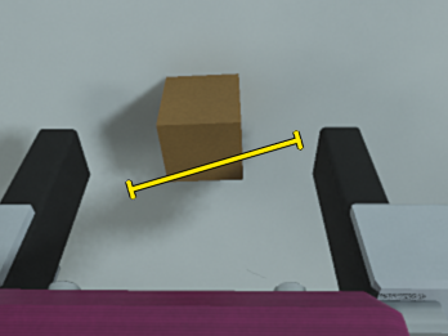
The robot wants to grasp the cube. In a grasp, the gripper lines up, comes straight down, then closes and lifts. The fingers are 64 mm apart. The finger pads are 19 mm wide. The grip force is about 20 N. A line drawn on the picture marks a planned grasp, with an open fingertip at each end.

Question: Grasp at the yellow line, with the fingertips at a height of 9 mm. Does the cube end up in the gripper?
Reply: No.
